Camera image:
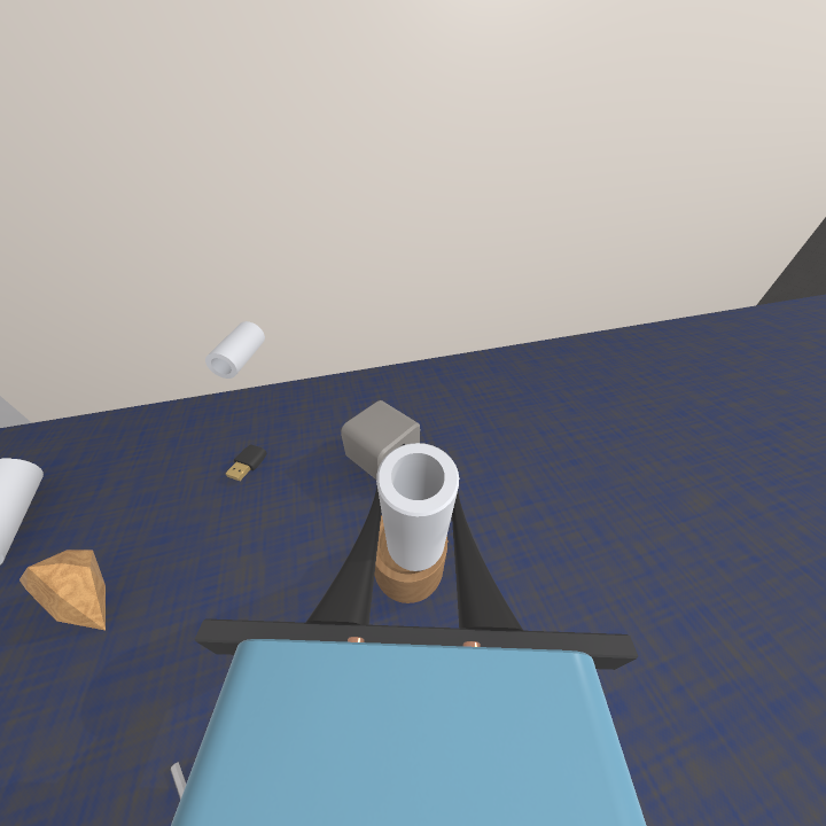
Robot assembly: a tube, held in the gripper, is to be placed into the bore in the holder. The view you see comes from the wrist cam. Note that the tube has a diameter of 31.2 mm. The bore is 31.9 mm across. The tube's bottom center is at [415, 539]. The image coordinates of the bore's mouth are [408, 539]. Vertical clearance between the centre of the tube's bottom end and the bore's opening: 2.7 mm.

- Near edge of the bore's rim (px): [407, 569]
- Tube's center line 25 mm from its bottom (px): [416, 521]
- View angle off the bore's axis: 25 degrees
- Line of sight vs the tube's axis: 19 degrees
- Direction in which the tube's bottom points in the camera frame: [-0.01, 0.66, 0.75]
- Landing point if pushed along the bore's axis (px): [415, 542]
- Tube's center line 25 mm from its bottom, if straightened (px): [416, 516]
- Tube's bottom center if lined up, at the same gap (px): [408, 537]
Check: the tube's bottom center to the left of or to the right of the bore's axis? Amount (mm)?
Right, 4.0 mm
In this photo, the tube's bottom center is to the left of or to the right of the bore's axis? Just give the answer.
Right
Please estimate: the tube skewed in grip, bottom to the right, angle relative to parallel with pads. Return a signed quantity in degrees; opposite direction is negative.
0
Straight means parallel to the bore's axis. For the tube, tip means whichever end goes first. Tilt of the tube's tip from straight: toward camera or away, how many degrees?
Away, 6°
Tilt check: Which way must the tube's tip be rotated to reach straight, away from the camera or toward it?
The tip must be rotated 6° toward the camera.
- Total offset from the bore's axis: 4.2 mm
